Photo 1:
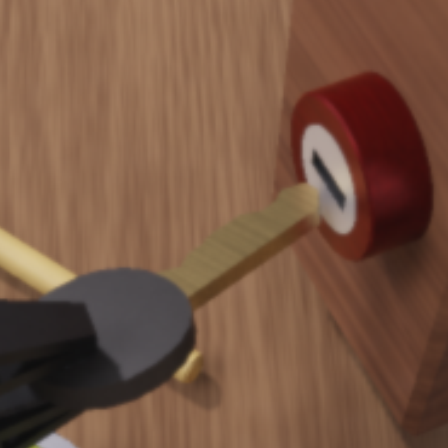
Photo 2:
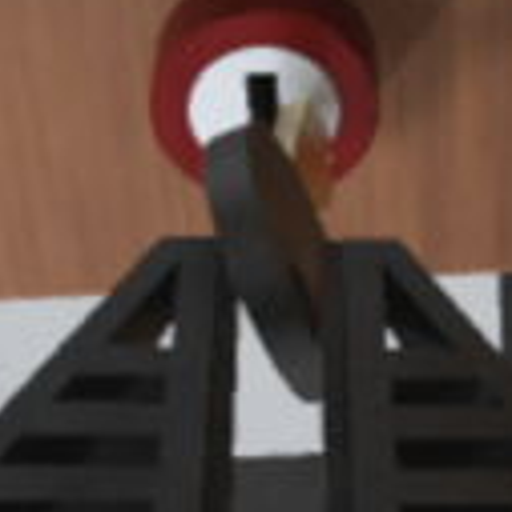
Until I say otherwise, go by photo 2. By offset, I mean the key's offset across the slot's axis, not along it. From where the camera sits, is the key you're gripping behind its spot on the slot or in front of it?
Behind
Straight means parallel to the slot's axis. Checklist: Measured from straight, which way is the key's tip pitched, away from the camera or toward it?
The tip is pitched 16.5° away from the camera.
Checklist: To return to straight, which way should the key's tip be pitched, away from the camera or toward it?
The tip should be pitched 16.5° toward the camera.
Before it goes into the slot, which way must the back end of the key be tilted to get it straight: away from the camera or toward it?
The back end must be tilted 16.5° away from the camera.
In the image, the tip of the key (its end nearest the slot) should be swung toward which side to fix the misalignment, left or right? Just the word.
left
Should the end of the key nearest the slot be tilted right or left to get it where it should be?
left
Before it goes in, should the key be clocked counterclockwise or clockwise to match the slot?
clockwise
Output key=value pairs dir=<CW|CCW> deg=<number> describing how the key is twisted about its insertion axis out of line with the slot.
dir=CCW deg=19.8
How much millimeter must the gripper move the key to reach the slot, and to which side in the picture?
4.9 mm to the left
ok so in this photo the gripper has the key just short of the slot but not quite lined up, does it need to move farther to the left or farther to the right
farther to the left
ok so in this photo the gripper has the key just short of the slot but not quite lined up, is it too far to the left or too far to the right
too far to the right
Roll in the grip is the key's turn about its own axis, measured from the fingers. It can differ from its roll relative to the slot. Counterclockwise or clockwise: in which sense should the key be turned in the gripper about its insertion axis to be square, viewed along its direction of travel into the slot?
Clockwise
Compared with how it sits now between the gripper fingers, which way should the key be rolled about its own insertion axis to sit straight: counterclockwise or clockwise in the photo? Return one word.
clockwise
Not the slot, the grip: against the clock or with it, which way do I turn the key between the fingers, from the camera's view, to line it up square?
with
